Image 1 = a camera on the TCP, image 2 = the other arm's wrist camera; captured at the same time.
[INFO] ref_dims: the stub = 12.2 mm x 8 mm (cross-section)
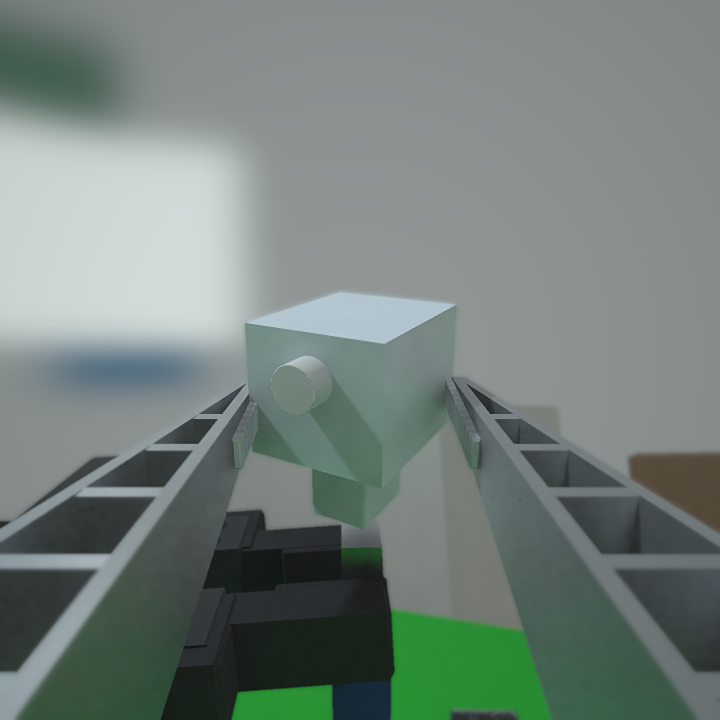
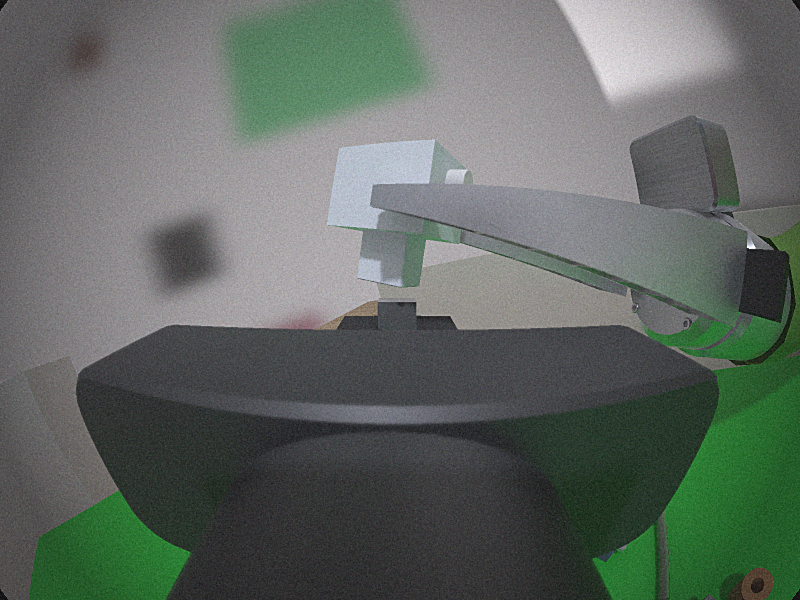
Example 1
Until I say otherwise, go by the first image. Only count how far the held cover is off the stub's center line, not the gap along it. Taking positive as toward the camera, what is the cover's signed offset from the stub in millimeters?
-2.9 mm
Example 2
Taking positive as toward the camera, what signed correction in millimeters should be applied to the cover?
+2.9 mm
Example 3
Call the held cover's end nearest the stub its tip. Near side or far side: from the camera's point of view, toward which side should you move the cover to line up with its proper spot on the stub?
Near side
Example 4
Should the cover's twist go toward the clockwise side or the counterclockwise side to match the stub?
counterclockwise
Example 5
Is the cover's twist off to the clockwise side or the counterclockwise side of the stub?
clockwise
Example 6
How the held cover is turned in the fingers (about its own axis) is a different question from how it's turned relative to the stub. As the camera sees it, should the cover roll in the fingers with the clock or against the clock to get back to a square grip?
against the clock
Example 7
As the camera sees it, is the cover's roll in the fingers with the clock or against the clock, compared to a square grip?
with the clock
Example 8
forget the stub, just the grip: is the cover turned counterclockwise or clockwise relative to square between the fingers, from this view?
clockwise
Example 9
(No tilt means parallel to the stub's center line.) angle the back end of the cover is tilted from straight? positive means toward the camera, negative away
+8°
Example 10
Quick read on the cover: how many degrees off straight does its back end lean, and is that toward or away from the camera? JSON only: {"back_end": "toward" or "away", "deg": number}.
{"back_end": "toward", "deg": 8}
